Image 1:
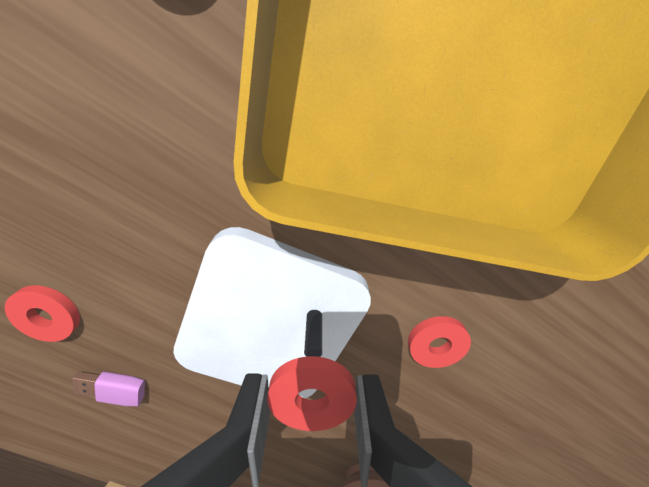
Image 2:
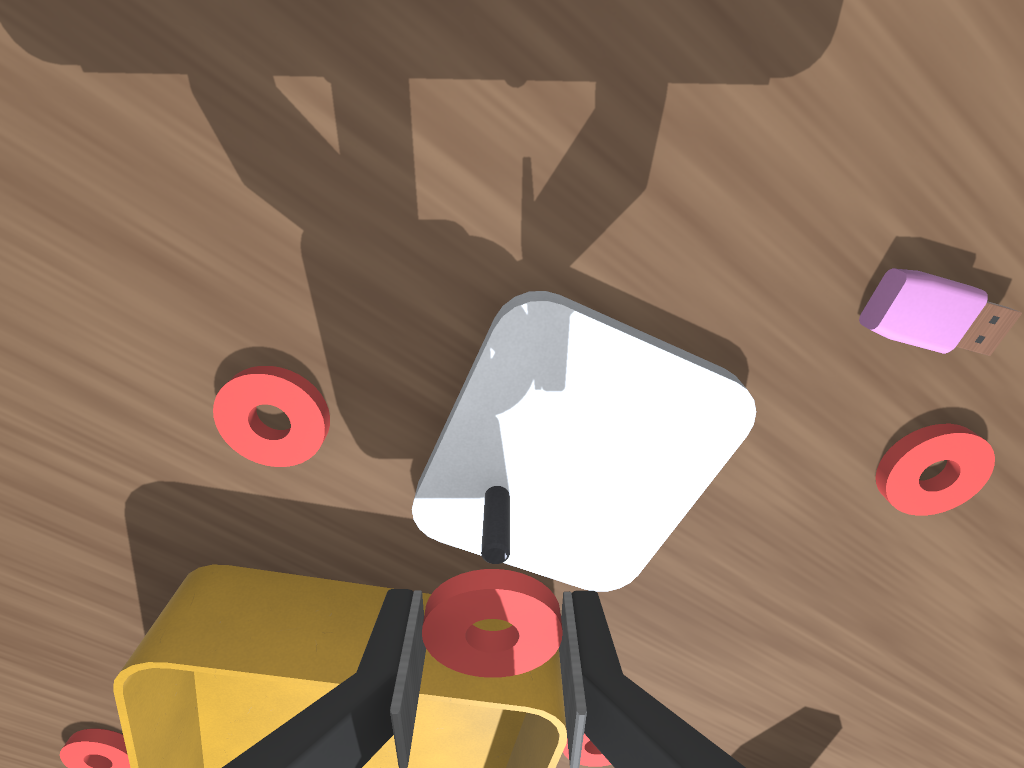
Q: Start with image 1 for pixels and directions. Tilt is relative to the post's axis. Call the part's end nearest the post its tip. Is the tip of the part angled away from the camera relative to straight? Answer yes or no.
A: yes
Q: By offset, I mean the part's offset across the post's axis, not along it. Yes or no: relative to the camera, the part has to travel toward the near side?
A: No
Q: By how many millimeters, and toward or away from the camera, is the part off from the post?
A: 1 mm toward the camera.
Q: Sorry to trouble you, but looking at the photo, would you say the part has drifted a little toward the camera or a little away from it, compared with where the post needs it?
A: toward
